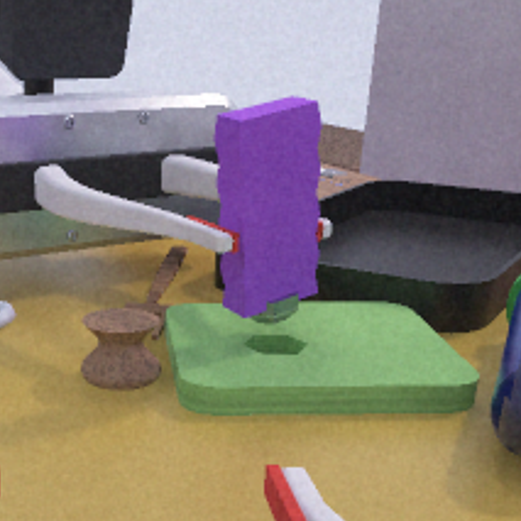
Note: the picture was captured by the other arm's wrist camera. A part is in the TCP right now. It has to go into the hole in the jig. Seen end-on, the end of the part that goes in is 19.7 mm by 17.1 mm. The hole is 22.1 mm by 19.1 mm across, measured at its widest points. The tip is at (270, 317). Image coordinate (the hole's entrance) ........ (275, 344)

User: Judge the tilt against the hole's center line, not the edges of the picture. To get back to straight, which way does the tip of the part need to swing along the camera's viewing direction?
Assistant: Toward the camera

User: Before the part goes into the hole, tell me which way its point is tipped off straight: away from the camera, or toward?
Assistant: Away

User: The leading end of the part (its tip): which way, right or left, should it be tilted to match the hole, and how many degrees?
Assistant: Left, 5°

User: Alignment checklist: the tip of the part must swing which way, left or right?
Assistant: left

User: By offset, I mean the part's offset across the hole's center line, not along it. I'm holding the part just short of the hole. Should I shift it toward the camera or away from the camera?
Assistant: I should shift it toward the camera.

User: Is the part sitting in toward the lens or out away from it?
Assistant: out

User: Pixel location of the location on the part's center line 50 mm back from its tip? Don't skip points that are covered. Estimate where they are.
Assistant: (268, 166)

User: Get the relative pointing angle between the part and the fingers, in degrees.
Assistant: 93°

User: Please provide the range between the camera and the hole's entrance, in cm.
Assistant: 29.1 cm

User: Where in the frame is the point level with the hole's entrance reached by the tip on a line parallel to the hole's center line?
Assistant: (269, 336)

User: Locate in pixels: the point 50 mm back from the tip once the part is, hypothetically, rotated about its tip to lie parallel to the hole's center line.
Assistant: (283, 161)

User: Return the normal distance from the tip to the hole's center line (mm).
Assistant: 8.5 mm
